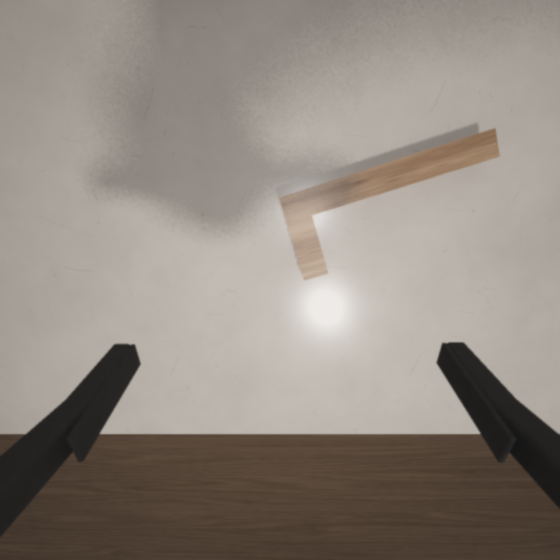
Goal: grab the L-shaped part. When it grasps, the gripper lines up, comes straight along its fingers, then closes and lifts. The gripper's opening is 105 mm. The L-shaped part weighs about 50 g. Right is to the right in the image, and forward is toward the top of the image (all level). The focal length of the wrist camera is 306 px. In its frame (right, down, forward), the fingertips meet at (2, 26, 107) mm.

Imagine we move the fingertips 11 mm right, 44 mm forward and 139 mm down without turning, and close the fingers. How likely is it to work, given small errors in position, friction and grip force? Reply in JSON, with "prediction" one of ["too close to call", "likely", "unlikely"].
{"prediction": "likely"}

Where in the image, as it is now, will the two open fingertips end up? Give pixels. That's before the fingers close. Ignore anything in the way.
(232, 219) and (370, 217)
